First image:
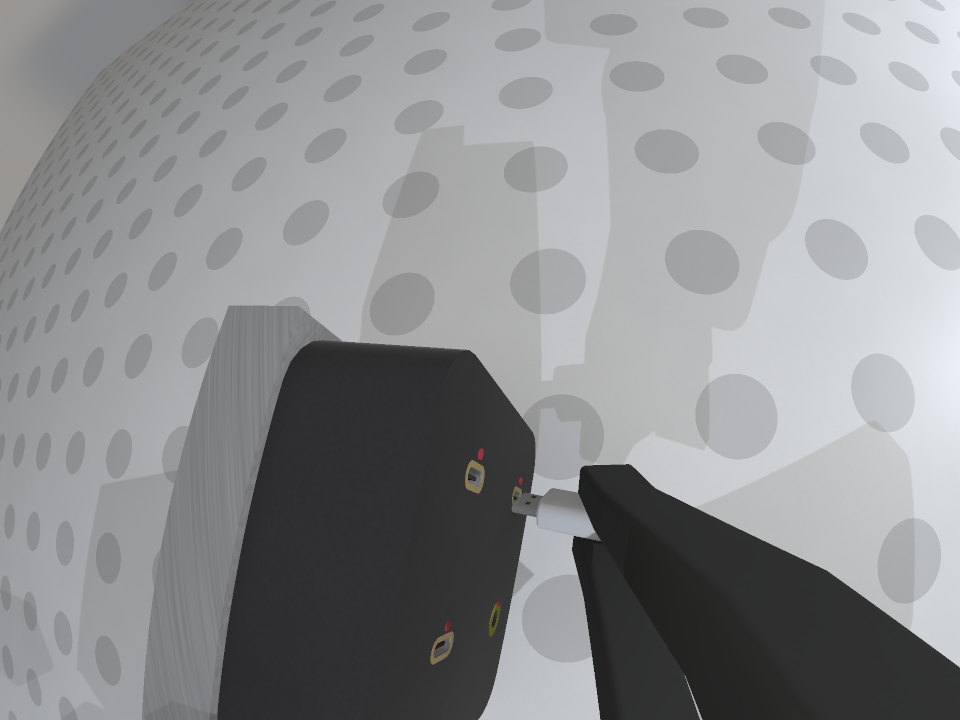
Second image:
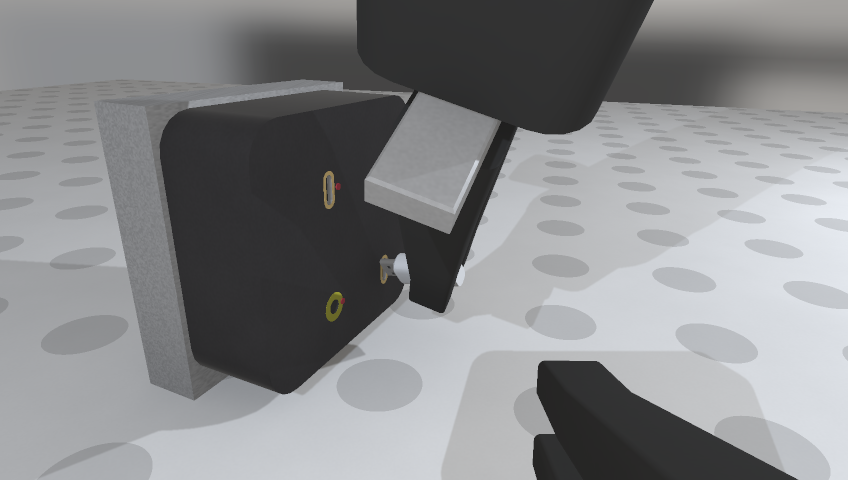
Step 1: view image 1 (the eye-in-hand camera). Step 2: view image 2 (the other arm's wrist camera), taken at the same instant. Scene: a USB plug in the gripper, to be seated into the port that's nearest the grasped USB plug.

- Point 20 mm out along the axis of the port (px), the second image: (435, 280)
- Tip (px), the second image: (384, 266)

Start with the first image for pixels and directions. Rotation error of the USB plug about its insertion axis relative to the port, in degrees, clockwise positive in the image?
-32

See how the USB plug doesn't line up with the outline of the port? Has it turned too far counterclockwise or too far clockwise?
counterclockwise

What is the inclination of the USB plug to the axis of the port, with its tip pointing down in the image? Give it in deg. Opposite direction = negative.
-3

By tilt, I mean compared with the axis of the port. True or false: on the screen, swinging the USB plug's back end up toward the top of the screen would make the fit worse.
False
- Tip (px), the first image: (518, 501)
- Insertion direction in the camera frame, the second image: [-0.90, -0.17, 0.39]
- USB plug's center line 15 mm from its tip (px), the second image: (421, 269)
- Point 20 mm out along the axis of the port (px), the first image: (597, 508)
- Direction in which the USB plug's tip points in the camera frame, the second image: [-0.86, -0.04, 0.50]
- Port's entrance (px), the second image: (384, 269)
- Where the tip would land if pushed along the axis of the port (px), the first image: (515, 501)
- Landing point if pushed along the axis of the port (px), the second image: (382, 266)

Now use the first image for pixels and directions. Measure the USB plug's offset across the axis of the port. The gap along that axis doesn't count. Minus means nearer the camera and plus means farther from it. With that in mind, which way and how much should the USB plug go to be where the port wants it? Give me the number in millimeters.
+1.6 mm
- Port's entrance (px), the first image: (517, 497)
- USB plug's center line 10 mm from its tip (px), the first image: (556, 509)
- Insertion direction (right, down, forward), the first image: [-0.95, -0.07, 0.32]

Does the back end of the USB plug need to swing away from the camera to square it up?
Yes

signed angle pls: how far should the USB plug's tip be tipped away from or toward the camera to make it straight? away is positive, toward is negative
-10°
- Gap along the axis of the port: 0.8 mm

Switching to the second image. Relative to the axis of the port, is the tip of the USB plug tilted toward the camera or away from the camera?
Away

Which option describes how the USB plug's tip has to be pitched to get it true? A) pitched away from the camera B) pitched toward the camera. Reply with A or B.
B
